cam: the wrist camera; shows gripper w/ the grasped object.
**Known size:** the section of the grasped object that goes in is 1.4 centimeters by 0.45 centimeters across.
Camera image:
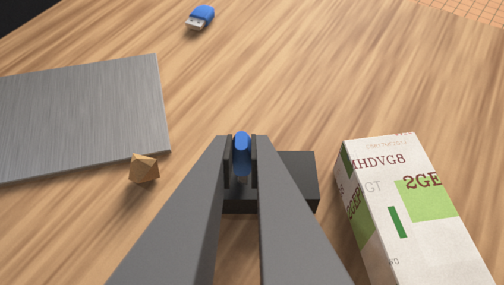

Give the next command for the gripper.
It's lined up and straight, so guide it straight in.
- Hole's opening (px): (242, 173)
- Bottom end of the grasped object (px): (242, 171)
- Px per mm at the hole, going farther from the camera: 1.6
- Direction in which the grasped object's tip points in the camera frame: [0.00, 0.60, 0.80]
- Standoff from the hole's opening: 2 mm
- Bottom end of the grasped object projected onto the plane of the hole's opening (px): (242, 173)
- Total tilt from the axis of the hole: 1°
